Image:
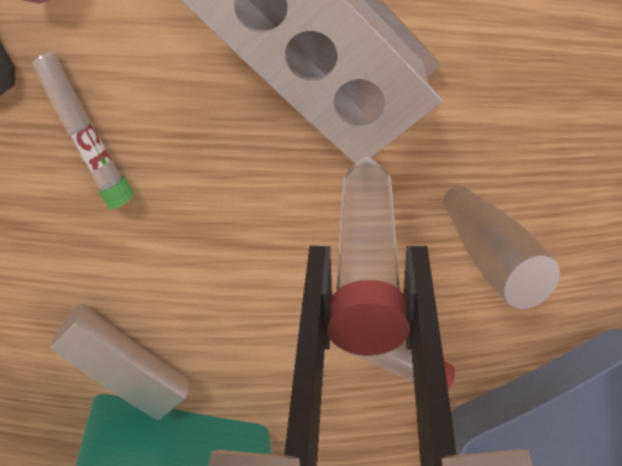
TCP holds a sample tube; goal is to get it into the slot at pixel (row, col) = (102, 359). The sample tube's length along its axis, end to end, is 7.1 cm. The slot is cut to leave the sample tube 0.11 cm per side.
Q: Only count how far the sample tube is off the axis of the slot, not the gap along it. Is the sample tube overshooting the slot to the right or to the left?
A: right

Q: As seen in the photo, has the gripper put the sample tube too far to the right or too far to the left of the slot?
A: It has put it too far to the right.

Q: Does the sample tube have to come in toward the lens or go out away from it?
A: in

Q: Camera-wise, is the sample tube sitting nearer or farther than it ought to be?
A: farther

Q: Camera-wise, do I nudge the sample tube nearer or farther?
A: nearer
